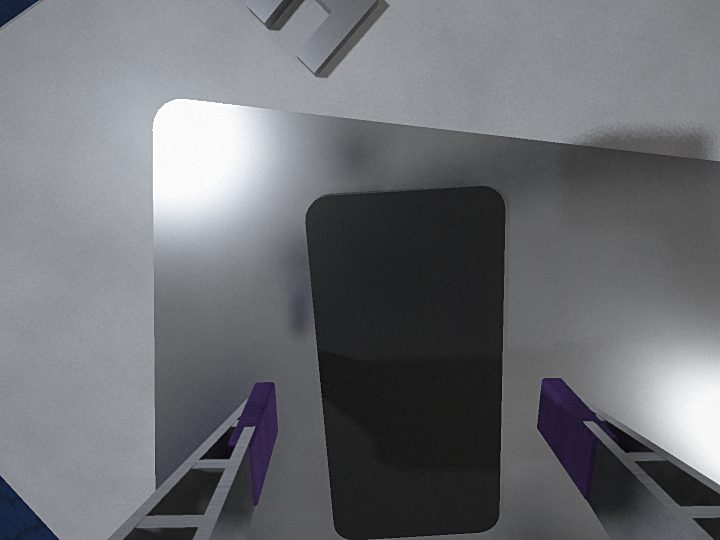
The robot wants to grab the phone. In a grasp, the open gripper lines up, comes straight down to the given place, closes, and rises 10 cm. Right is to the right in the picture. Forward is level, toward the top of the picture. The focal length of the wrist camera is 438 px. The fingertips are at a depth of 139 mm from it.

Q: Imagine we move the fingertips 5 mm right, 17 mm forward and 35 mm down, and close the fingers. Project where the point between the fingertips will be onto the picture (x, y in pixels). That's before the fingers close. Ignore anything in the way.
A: (410, 316)

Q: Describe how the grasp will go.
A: It's held firmly, and lifts cleanly.

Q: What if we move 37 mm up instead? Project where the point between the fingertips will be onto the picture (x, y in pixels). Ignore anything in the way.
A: (426, 490)
